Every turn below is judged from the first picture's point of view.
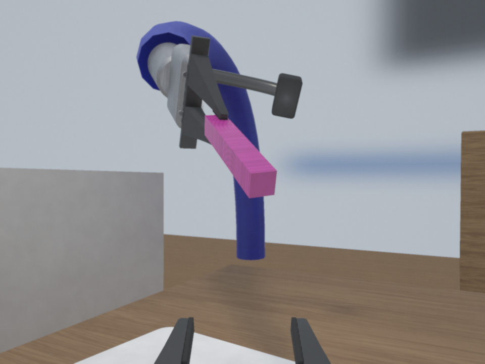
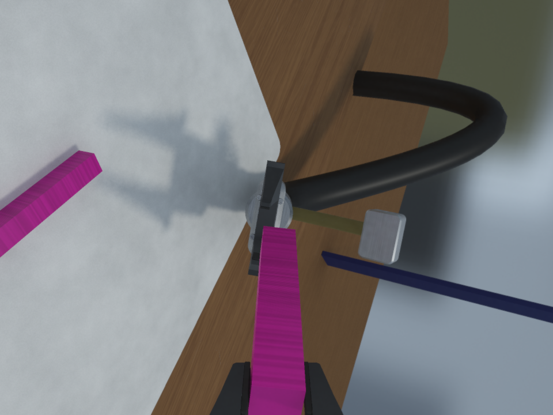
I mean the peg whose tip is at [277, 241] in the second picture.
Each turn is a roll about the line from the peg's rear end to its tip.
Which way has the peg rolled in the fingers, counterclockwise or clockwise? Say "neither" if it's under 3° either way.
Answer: counterclockwise
